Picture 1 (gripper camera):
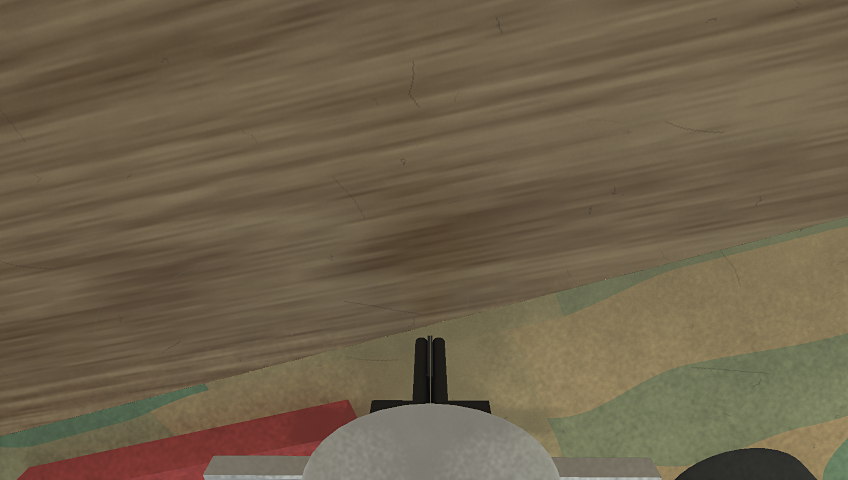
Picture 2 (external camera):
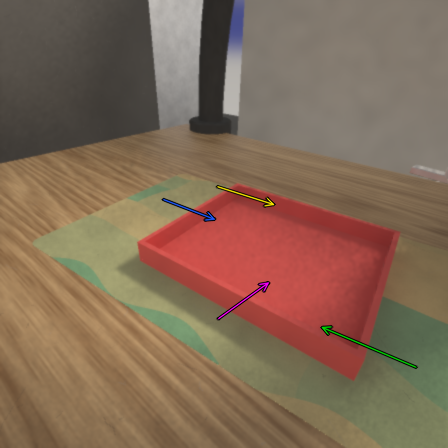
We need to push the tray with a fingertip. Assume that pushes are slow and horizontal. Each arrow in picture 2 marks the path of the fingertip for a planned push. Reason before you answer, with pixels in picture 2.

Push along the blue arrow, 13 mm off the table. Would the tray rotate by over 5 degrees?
Center of mass: (273, 250)
Path: (163, 199) to (214, 219)
Looking along the push, its line passes 1 mm right of the center of mass.
That leaves almost no lever to turn it.
Answer: No
